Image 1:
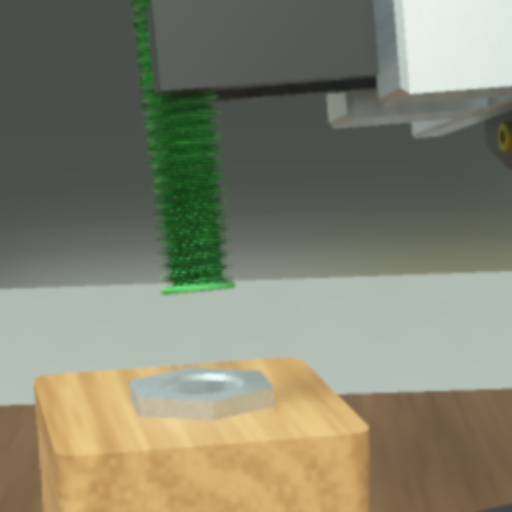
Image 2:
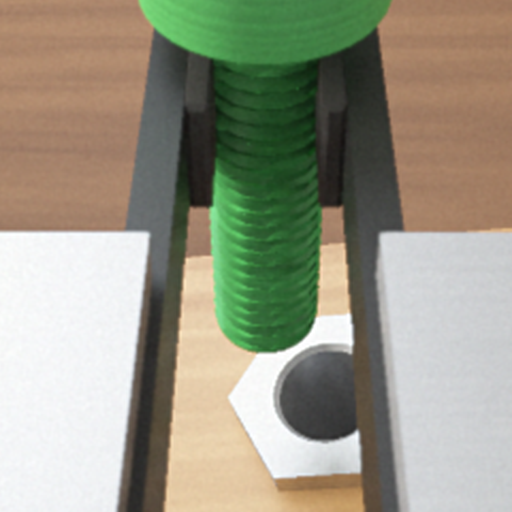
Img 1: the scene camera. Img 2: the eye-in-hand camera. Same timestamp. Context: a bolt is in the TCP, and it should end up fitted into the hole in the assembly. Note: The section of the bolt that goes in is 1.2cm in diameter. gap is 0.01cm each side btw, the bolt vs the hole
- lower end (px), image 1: (198, 291)
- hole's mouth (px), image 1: (200, 383)
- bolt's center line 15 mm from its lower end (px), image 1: (188, 191)
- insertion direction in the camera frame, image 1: [0.04, 0.94, 0.35]
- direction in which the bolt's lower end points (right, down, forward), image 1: [0.10, 0.98, 0.16]
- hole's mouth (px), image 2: (327, 390)
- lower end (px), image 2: (266, 313)
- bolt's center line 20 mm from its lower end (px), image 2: (266, 188)
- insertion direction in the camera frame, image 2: [0.19, 0.79, 0.59]
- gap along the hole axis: 15.3 mm
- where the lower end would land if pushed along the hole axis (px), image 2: (291, 390)
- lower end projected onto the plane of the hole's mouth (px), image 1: (202, 390)
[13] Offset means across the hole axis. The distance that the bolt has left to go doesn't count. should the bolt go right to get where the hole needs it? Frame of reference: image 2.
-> yes
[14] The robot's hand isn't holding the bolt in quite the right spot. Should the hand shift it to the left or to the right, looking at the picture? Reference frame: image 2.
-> It should shift it to the right.
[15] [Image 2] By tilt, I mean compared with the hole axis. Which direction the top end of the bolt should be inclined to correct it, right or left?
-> It should be inclined to the left.
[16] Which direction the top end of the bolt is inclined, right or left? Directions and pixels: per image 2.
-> It is inclined to the right.
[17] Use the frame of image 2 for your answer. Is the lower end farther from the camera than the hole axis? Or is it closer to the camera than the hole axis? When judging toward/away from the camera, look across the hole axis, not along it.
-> farther
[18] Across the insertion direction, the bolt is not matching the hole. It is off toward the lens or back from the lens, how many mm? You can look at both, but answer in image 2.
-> Back from the lens, 1.6 mm.
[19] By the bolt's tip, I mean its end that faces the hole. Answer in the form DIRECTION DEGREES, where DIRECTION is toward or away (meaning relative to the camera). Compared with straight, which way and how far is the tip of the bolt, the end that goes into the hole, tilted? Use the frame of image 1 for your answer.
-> toward 11
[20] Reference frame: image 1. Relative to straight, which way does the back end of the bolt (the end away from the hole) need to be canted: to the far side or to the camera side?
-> Camera side
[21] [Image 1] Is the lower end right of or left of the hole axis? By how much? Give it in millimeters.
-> 0.3 mm right
